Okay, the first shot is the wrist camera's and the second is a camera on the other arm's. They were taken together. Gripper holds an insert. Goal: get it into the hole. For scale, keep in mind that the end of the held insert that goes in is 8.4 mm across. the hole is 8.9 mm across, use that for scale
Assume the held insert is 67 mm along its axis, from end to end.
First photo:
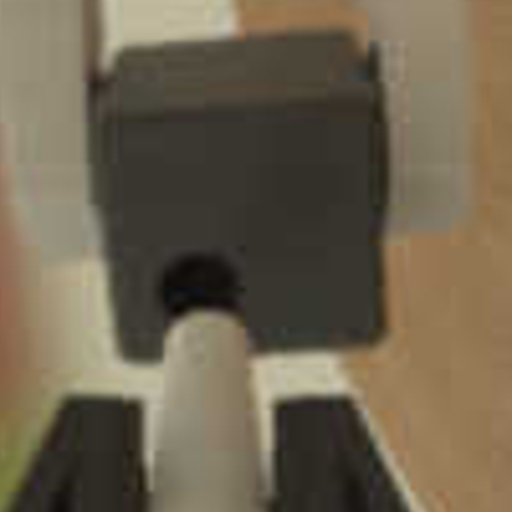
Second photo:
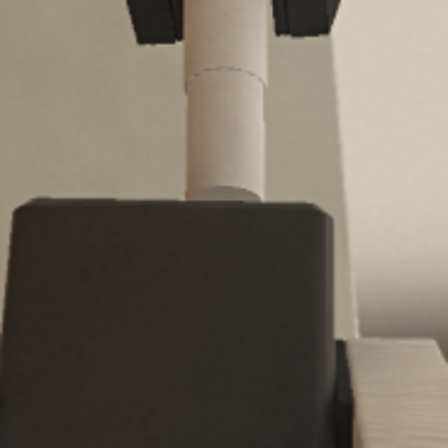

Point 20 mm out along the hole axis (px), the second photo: x=235, y=108
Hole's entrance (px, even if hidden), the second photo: x=230, y=279
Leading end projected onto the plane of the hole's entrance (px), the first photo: x=210, y=311
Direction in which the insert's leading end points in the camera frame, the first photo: [0.00, -0.42, 0.91]

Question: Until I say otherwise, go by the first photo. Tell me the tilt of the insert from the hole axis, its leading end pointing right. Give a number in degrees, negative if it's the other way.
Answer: -1.2
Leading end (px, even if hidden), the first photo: x=208, y=349
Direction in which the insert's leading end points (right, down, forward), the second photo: [0.01, 0.94, -0.35]

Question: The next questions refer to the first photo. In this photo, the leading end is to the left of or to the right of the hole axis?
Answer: Right

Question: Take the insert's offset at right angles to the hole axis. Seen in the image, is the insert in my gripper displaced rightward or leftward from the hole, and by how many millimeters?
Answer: Rightward, 1 mm
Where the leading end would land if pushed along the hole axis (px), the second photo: x=222, y=287
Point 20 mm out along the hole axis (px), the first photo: x=194, y=374
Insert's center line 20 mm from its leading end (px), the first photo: x=208, y=439

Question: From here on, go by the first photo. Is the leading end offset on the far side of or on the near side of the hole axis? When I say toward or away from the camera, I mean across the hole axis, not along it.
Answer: Far side

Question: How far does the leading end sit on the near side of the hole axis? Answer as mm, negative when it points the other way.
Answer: -2
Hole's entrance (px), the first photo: x=199, y=293
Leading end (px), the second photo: x=224, y=202
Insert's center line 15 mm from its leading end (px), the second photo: x=225, y=79

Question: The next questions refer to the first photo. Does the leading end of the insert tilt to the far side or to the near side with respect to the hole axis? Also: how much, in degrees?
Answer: 1.0 deg to the far side
